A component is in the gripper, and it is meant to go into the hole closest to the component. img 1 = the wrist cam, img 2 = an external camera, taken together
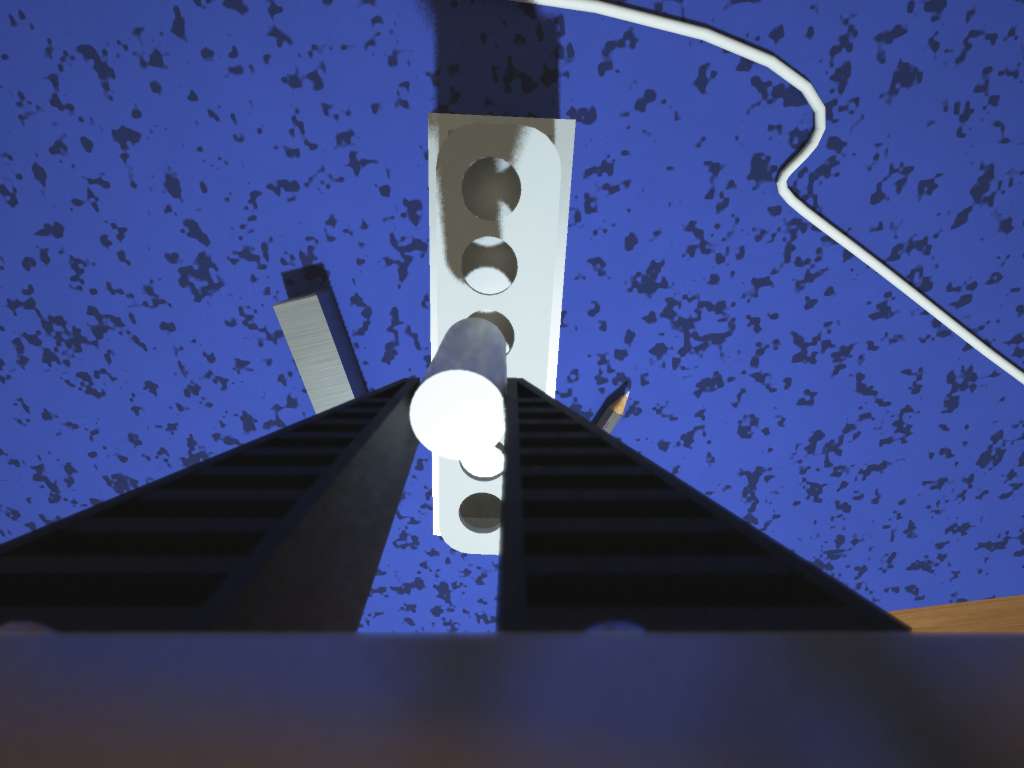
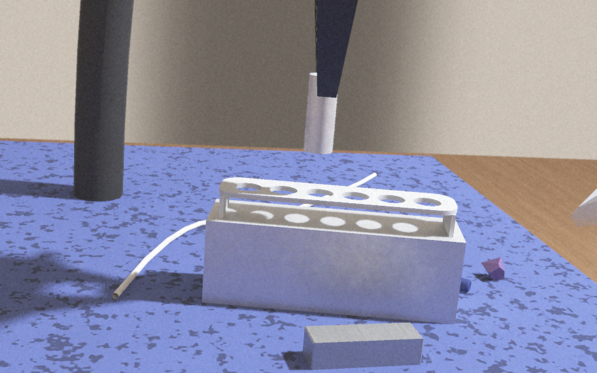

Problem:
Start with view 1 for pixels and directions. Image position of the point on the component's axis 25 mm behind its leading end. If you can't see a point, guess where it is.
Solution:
(468, 374)
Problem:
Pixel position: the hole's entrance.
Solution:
(487, 336)
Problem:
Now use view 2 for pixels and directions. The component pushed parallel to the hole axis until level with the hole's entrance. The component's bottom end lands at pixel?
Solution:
(314, 193)
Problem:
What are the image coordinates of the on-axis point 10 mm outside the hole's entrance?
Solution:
(320, 179)
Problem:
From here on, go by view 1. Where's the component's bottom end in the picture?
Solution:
(474, 349)
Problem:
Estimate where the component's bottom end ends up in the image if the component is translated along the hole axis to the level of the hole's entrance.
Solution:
(480, 327)
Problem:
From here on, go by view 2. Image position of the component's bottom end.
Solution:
(317, 150)
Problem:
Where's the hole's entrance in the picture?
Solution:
(319, 192)
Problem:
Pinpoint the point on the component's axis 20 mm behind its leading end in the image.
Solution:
(320, 122)
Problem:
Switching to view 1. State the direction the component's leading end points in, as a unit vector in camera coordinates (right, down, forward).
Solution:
[-0.01, -0.33, 0.94]
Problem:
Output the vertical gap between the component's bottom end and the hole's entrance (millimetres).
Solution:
31.1 mm
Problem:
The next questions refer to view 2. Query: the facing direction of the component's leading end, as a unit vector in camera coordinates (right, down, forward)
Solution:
[-0.08, 0.96, 0.26]
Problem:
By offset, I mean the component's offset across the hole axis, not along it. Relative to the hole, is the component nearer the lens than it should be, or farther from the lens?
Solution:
Nearer
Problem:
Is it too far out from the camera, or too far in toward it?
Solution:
Too far in toward the camera, 2.6 mm.
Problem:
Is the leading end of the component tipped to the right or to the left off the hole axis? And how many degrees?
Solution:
0°
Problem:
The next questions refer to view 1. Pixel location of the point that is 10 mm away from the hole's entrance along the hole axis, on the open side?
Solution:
(485, 343)
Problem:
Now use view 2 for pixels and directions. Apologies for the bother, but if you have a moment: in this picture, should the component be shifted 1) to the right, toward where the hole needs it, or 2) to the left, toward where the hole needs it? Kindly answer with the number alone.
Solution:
1
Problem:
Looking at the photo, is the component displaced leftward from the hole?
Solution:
Yes
